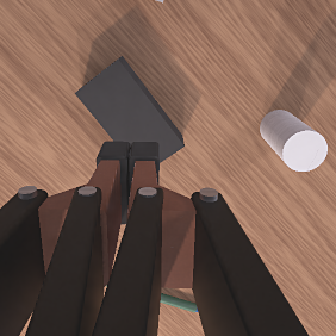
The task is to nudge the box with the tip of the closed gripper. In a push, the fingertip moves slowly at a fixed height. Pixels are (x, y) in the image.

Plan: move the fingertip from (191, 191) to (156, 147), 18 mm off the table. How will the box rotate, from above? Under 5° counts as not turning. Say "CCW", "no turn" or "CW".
no turn
